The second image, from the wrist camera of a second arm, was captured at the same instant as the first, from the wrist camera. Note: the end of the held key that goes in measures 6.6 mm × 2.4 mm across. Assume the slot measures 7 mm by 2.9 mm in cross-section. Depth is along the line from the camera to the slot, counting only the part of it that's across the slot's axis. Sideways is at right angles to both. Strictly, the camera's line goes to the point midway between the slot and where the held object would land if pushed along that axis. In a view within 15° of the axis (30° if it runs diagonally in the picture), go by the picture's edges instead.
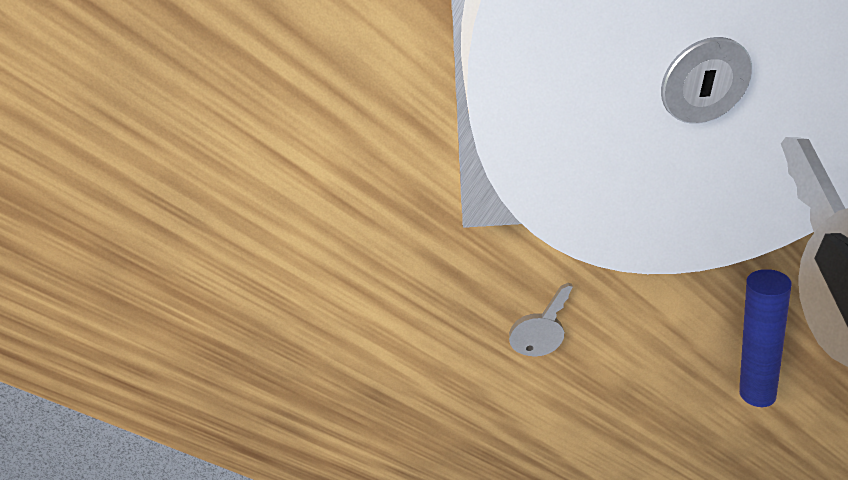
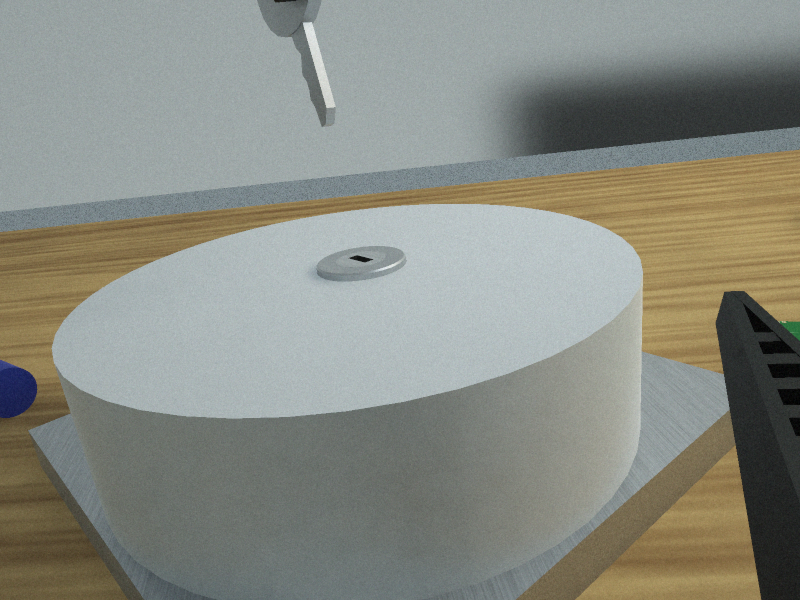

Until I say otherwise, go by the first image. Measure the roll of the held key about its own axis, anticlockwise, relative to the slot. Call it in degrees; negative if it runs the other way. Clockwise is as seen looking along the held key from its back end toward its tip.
-3
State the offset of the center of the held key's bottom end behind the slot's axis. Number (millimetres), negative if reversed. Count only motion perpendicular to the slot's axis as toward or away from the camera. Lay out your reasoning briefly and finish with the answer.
The first image: tip at [788, 140], slot at [707, 83]
The second image: tip at [328, 125], slot at [360, 258]
Let g be the gap along the axis, d the offset away from the first image's camera, and s the offset downward in the first image
s ≈ -0.9 mm
In the first image it looks 20.3 mm out along the axis: 0.54 g + 0.84 d = 20.3
In the second image it looks 31.4 mm out along the axis: 0.96 g + 0.29 s = 31.4
Solving: g = 33.0 mm, d = 3.0 mm
Answer: 3.0
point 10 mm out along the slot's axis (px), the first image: [725, 97]
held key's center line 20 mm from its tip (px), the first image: [825, 215]
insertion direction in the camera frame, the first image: [-0.01, -0.58, 0.81]
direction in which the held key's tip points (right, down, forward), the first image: [0.04, -0.82, 0.57]
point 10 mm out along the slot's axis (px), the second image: [355, 220]
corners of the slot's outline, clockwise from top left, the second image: [347, 258], [356, 255], [374, 259], [364, 262]
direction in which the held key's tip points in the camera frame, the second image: [0.27, 0.96, 0.05]
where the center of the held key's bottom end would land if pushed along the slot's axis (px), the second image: [348, 261]
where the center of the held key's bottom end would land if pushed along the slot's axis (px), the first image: [718, 86]
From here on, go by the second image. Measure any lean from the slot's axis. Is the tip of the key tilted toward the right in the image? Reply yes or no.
yes
